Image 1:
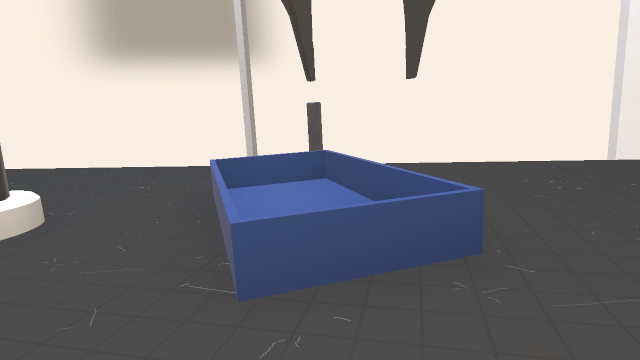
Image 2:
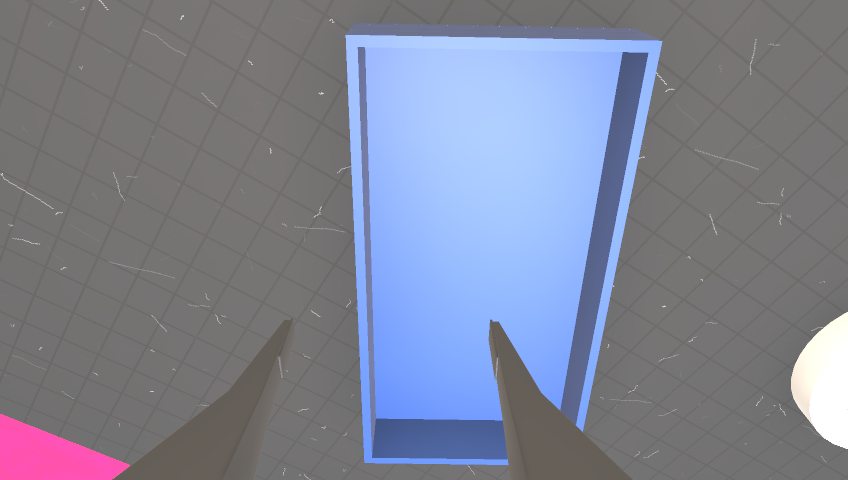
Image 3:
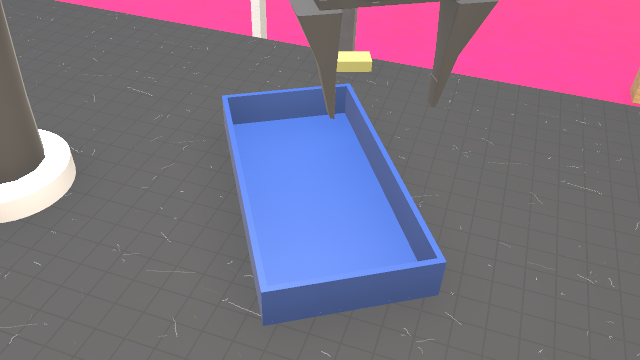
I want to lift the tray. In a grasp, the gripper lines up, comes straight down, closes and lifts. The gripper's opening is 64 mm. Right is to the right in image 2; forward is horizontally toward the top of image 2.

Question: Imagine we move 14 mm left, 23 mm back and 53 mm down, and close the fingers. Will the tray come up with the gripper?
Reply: No

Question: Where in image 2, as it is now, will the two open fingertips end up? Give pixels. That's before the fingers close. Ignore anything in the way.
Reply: (291, 297) and (441, 298)

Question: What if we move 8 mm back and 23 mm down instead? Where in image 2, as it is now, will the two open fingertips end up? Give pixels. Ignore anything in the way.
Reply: (309, 307) and (481, 308)

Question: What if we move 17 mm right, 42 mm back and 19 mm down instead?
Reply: (359, 385) and (522, 386)

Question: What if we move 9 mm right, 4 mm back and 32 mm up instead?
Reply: (303, 408) and (529, 409)

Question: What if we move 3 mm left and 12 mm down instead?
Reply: (293, 307) and (478, 308)

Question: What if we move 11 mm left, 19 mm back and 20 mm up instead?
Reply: (253, 416) and (457, 417)
